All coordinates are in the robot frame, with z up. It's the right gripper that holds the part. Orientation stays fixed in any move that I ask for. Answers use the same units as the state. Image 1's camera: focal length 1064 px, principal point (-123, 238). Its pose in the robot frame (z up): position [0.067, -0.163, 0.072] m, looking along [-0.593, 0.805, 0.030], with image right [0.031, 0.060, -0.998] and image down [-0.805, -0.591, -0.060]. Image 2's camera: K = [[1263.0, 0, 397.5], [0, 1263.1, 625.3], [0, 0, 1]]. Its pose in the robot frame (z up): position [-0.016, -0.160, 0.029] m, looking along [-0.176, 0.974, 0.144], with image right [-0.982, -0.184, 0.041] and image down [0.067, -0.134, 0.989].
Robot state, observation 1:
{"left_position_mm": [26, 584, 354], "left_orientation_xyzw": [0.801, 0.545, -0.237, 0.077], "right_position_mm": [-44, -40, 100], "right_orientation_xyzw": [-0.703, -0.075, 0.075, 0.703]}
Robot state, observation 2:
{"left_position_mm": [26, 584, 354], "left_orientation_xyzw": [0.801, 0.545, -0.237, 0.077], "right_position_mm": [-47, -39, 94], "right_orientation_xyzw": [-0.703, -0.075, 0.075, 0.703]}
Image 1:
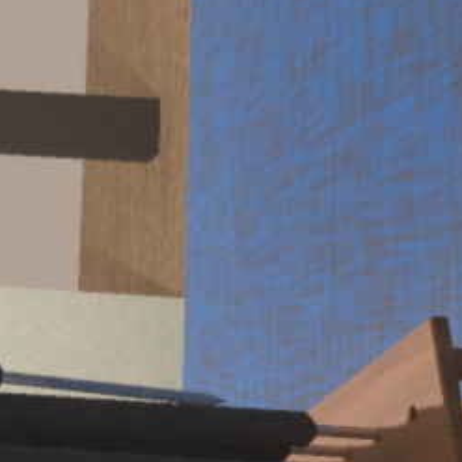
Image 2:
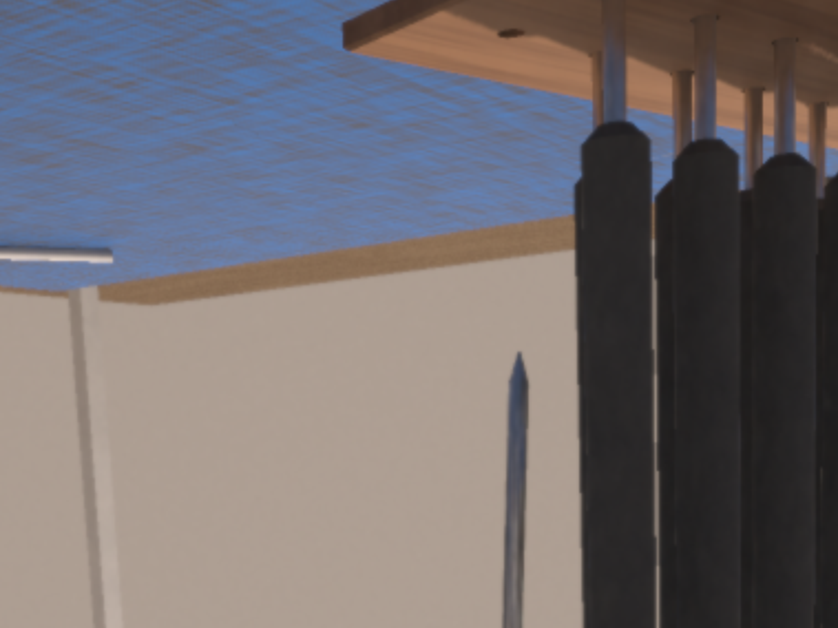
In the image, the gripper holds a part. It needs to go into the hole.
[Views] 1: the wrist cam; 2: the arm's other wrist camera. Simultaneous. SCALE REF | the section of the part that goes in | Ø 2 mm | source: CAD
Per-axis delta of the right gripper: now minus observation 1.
[-3, 1, -6]

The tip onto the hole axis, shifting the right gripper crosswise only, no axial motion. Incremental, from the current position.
[0, 0, 0]
